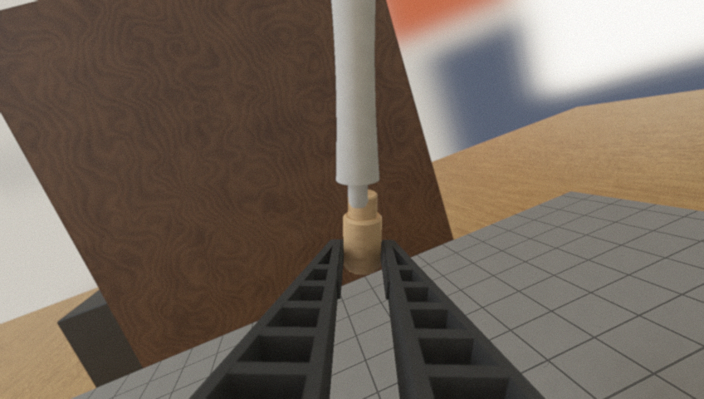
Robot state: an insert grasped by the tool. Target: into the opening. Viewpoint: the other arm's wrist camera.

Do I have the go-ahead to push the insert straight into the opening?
Not yet. Shift the insert 1.0 mm to the right and 25.6 mm further from the camera. Then slide it straight in.
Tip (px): x=358, y=205
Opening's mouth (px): x=362, y=193
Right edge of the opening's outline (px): x=370, y=193
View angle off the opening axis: 71°
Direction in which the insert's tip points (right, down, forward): [0.03, 0.94, 0.33]
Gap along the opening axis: 6.3 mm
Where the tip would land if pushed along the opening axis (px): x=358, y=232
